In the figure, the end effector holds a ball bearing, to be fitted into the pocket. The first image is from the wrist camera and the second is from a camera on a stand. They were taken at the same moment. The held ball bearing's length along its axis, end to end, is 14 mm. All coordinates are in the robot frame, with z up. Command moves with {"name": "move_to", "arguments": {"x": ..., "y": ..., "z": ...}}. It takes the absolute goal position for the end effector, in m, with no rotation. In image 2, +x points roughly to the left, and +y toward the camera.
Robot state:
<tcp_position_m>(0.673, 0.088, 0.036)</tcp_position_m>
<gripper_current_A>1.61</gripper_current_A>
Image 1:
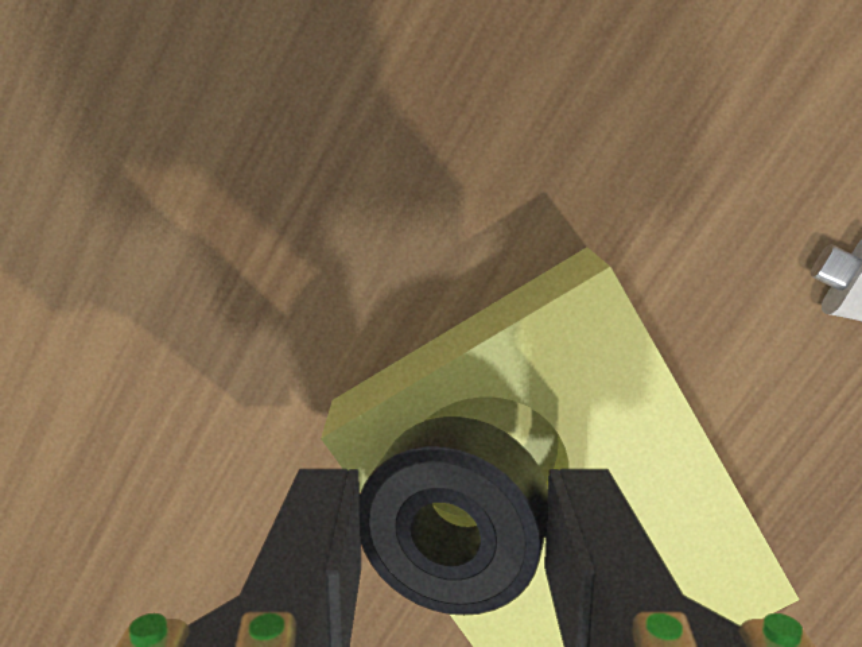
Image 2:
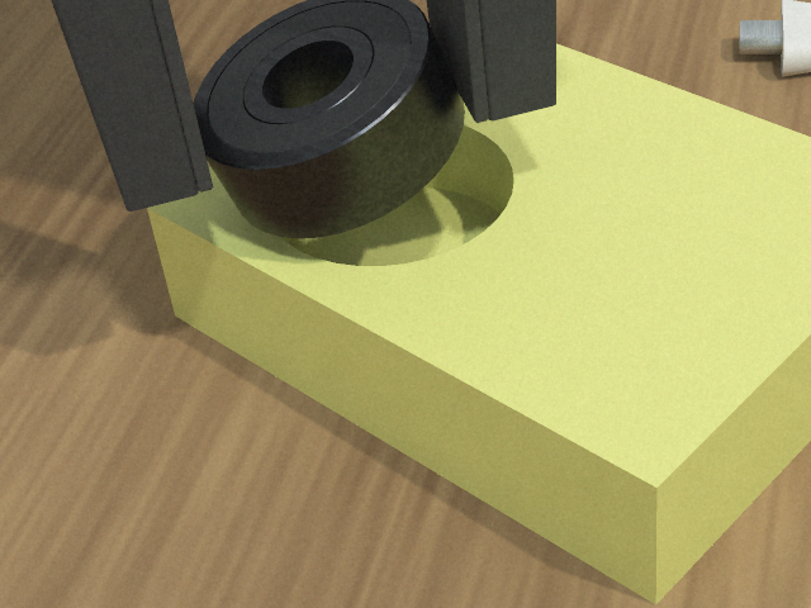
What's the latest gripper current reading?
1.61 A
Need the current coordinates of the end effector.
(0.673, 0.088, 0.036)
